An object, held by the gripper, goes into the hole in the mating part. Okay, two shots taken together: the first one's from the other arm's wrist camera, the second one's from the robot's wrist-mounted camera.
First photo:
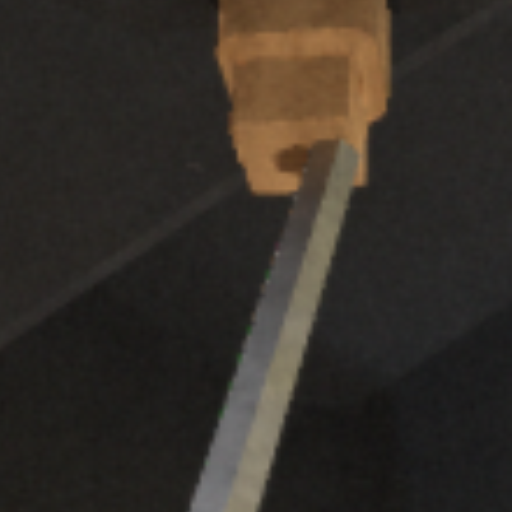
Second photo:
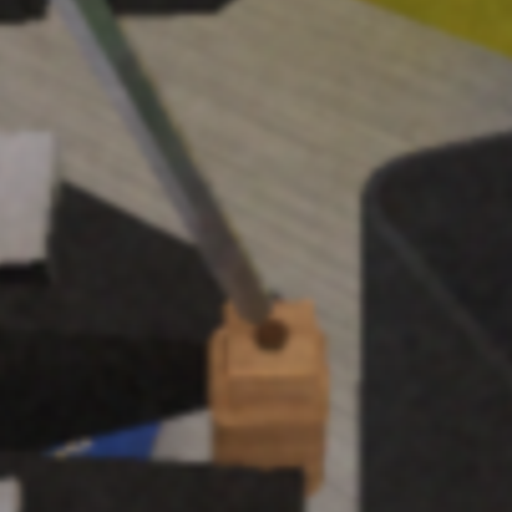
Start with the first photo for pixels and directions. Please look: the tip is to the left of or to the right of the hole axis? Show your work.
Tip at (334, 154), hole at (299, 160)
Gap along the axis ≈ 0.6 mm
Pushed straight in, it lands at (335, 147)
Its miss has a component of 35.0 px to the right
Scale that way ≈ 14.41 px/mm
Offset = 35.0 / 14.41 = 2.4 mm
So: Right
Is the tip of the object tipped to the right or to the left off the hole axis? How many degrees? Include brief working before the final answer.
Tip at (334, 154)
20 mm back along its center line: (261, 388)
If it were straight, that would be at (323, 430)
The difference has a component of 63.5 px to the left
At about 16.93 px/mm, that's 63.5 / 16.93 = 3.8 mm
Its rear end leans asin(3.8 / 20) = 11° that way, so its tip points to the right
So: 11 degrees right
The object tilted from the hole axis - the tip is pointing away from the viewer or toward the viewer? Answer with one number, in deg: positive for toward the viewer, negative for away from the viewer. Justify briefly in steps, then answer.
If it were straight, the object would be seen about 57° from end-on
It's seen about 45° from end-on
Its rear end leans 57 - 45 = 12° toward the viewer, so its tip points away from the viewer
So: -12
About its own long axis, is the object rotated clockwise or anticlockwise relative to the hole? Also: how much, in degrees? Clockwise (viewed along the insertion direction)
Unclear from this view: probably between 32 degrees clockwise and 2 degrees clockwise. I'd look again from closer, or from another side.
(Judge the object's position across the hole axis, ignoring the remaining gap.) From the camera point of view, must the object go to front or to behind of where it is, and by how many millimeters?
To behind, 1.8 mm
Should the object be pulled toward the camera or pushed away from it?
pushed
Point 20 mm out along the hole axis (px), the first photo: (282, 433)
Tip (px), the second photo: (257, 308)
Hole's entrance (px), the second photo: (270, 335)
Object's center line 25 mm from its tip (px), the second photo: (191, 192)
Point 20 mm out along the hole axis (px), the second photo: (275, 212)
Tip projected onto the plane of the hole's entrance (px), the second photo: (257, 312)
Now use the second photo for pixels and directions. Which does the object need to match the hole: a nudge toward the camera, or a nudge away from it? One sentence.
It needs a nudge toward the camera.
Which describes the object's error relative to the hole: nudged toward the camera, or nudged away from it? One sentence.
It's nudged away from the camera.
